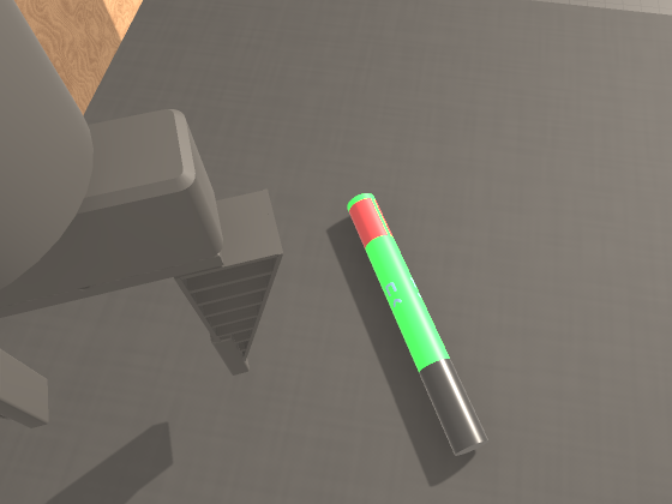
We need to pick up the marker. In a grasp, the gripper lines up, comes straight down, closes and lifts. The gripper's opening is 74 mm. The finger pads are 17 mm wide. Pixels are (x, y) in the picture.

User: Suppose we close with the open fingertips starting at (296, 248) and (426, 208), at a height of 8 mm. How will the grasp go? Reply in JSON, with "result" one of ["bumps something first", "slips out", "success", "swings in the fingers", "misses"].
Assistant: {"result": "success"}
